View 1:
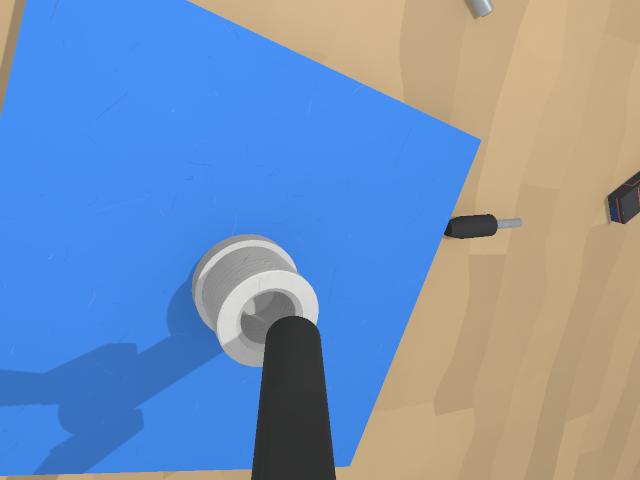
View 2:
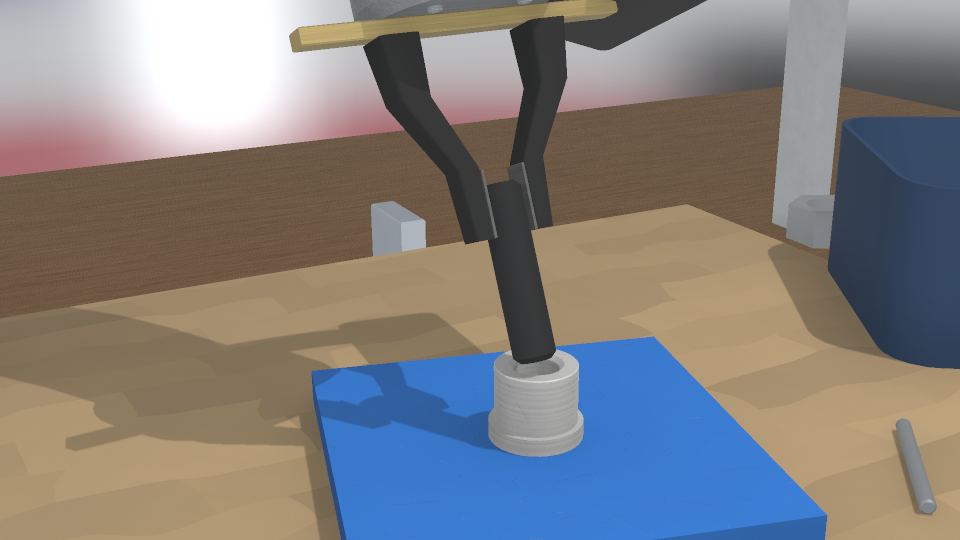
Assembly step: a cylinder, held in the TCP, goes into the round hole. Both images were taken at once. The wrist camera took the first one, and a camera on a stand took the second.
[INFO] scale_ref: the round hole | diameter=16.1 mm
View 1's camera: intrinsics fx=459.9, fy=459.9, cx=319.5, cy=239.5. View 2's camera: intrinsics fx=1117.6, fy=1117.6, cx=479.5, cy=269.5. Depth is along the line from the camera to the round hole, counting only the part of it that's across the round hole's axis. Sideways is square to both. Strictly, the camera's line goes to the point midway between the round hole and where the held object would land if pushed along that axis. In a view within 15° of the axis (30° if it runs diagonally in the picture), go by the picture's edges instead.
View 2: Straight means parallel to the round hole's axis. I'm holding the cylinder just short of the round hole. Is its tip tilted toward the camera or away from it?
Toward the camera.
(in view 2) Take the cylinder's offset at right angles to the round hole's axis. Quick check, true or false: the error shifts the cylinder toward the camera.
True
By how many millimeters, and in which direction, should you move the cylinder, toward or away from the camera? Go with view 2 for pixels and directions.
6.4 mm away from the camera
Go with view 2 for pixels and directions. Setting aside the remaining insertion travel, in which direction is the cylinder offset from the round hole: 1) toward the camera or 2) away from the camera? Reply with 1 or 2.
1
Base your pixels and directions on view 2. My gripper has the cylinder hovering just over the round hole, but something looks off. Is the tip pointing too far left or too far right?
Too far right.
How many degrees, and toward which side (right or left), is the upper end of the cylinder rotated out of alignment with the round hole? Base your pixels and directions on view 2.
12° to the left
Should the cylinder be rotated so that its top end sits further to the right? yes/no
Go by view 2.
yes
